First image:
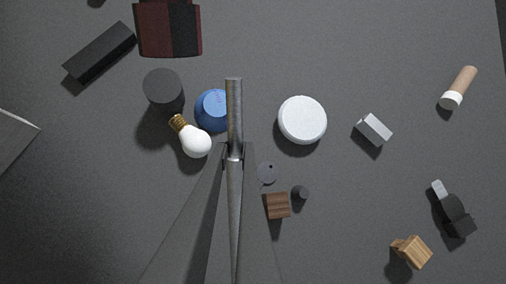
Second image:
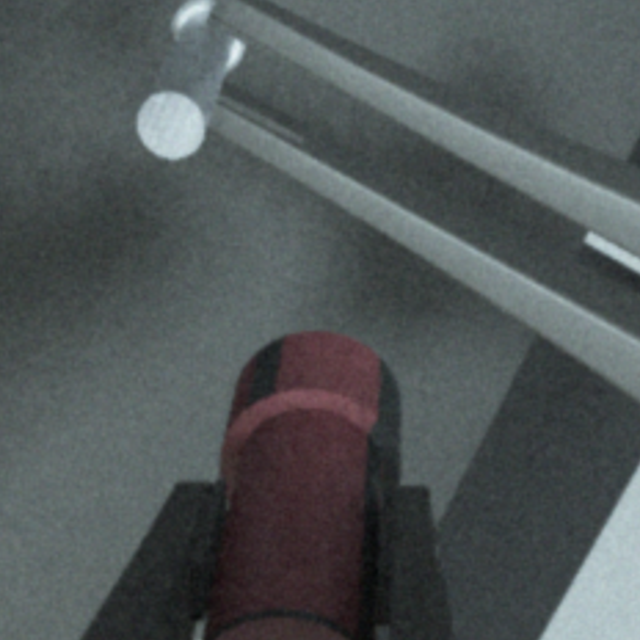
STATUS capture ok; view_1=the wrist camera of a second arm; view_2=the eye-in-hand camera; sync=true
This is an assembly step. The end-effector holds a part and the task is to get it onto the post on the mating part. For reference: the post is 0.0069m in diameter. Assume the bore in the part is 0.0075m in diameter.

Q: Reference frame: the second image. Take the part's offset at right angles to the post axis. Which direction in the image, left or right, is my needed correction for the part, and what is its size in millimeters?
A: Left, 20.8 mm

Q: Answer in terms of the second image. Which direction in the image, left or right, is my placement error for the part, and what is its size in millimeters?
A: Right, 20.8 mm

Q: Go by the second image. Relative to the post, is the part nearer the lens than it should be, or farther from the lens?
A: Farther

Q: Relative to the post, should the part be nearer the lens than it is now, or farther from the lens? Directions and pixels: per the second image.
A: Nearer
